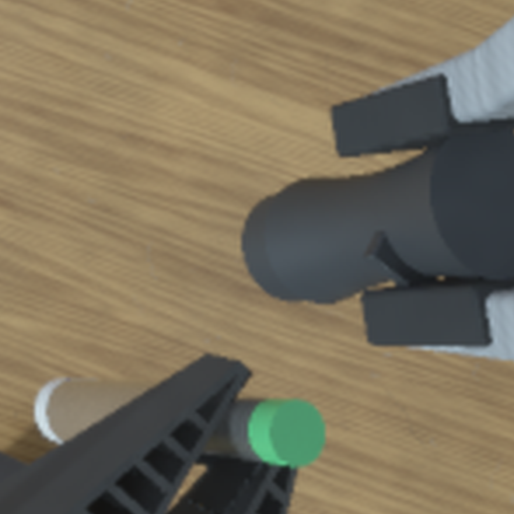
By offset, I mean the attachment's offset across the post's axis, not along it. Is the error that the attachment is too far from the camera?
No
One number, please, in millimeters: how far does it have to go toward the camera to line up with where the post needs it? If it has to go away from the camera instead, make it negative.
-13.9 mm
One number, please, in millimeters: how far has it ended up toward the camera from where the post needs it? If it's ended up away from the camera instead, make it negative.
+13.9 mm
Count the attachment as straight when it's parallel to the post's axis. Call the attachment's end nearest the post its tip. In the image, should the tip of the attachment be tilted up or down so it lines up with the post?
up
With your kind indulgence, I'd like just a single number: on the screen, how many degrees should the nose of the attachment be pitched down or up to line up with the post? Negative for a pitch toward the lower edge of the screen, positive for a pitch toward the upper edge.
+1.7°
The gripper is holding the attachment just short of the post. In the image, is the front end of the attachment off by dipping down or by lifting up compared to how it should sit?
down
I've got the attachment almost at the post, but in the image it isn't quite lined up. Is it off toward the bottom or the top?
top
